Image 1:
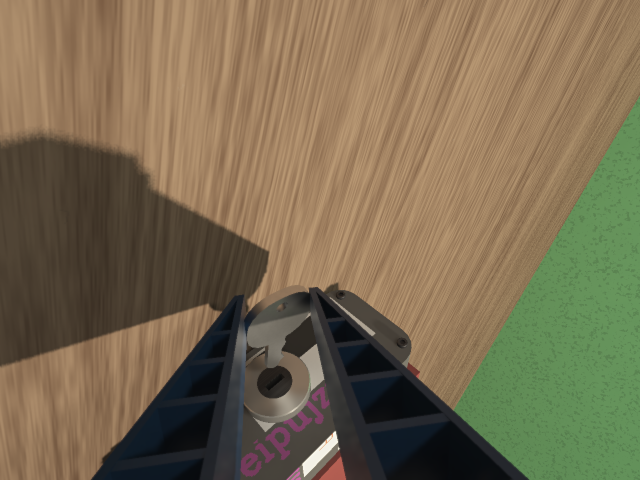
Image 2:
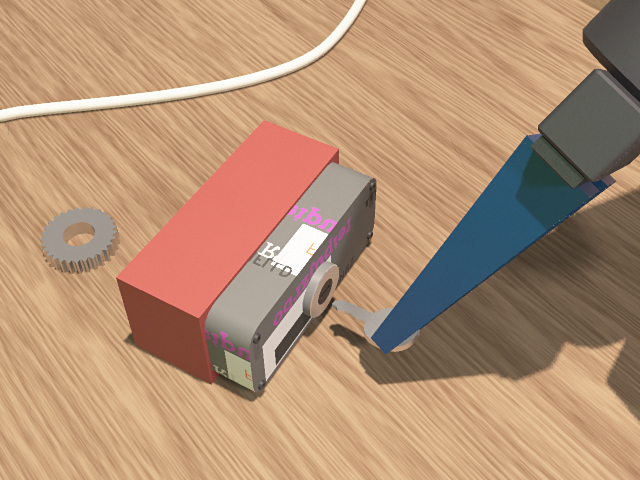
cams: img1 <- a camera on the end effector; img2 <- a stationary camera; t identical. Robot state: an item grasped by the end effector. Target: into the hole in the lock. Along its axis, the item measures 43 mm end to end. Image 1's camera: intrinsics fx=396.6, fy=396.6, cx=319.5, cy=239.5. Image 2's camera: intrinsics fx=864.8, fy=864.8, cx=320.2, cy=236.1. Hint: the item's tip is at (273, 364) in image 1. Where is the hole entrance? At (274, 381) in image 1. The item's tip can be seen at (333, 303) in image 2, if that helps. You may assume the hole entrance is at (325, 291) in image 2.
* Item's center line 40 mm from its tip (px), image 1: (279, 299)
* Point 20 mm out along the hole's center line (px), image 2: (364, 309)
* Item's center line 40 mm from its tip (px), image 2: (409, 337)
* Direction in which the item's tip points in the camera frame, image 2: [-0.82, -0.32, 0.48]
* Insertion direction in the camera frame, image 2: [-0.87, -0.37, 0.34]
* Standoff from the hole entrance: 6 mm
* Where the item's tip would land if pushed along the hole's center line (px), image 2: (322, 298)
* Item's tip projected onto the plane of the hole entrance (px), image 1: (275, 372)
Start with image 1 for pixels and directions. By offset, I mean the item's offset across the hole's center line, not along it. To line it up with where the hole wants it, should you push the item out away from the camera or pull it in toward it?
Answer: Pull in
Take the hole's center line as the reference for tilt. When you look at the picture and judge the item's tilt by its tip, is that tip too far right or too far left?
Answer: The tip is too far left.
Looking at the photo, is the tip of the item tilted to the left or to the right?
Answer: To the left.
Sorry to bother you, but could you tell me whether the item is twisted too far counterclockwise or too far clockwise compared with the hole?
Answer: Clockwise
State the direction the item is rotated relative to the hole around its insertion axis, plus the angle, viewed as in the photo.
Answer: clockwise, 8°
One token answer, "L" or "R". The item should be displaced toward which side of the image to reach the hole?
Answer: L
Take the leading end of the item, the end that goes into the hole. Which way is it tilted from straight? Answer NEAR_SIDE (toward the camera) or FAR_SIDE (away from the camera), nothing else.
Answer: FAR_SIDE
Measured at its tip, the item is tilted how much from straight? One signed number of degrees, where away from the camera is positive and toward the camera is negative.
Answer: +5°
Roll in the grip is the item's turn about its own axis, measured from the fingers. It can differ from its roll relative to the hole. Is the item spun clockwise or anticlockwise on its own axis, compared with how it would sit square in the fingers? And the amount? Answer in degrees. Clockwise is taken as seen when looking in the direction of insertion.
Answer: Anticlockwise, 27°
